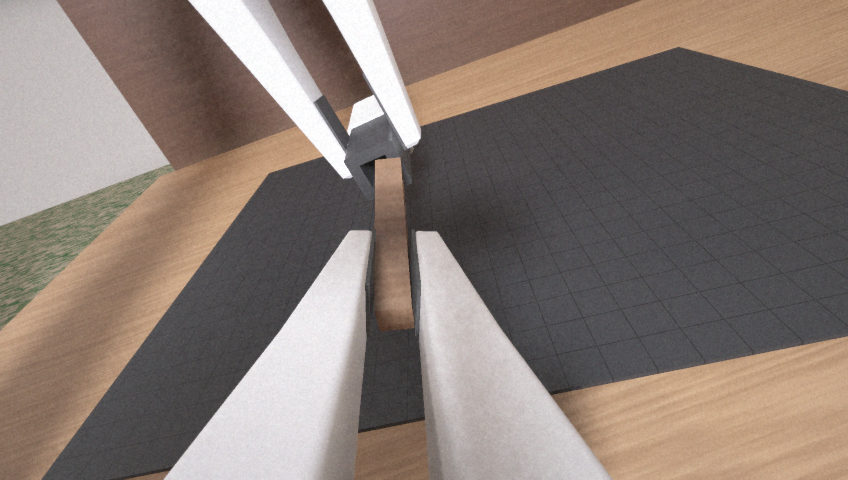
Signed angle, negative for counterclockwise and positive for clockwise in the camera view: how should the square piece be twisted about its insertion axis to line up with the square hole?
-19°
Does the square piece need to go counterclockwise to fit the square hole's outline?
Yes
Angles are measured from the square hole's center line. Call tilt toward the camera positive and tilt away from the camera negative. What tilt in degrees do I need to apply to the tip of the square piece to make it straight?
-7°
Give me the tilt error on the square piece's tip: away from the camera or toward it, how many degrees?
Toward the camera, 7°
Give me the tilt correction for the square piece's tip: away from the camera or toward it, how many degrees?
Away from the camera, 7°
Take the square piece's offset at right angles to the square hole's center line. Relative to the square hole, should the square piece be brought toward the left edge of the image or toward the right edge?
It should be brought toward the left edge.
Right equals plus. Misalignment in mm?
4.4 mm
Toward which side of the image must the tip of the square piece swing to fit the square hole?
Right
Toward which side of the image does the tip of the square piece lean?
Left
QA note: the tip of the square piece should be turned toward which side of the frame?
Right
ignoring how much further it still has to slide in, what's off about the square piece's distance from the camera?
it's too close
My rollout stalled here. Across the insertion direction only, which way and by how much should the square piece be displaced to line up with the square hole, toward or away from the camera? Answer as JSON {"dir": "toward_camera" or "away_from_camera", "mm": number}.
{"dir": "away_from_camera", "mm": 2.3}
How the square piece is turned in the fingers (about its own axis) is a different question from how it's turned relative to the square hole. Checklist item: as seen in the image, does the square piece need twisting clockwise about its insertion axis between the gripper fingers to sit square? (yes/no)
Yes
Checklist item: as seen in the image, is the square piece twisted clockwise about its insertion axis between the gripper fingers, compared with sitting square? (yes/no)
No
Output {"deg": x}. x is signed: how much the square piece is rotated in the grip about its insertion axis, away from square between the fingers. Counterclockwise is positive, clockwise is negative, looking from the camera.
{"deg": 7}
